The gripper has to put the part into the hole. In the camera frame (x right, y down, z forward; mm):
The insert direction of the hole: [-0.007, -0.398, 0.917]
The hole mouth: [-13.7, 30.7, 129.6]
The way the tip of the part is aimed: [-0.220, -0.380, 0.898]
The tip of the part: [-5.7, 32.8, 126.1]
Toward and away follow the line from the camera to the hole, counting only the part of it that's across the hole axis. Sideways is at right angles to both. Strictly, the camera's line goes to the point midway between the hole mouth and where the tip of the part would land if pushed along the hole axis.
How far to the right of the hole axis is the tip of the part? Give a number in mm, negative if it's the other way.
8.0
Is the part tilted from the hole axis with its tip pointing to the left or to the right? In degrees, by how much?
Left, 12.2°
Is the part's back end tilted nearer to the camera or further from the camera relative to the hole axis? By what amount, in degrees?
Nearer, 1.9°
